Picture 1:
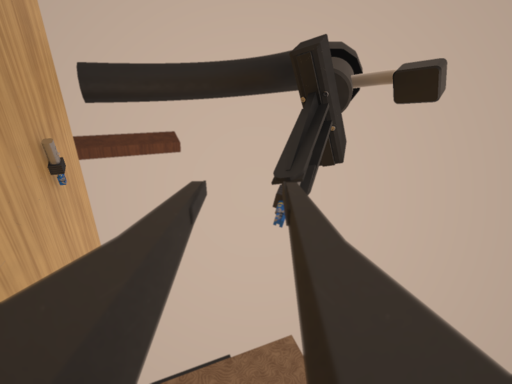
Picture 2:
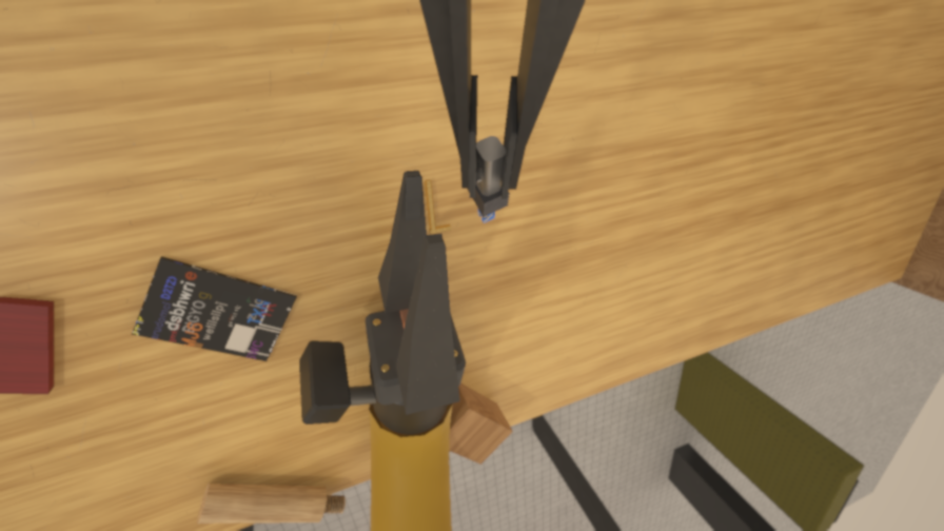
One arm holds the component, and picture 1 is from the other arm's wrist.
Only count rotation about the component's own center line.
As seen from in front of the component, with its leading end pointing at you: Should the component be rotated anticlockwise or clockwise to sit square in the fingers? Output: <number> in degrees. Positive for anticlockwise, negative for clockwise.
29
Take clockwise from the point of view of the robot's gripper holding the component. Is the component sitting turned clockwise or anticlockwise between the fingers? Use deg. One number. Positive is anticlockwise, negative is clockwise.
29
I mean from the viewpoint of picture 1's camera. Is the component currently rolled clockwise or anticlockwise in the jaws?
clockwise
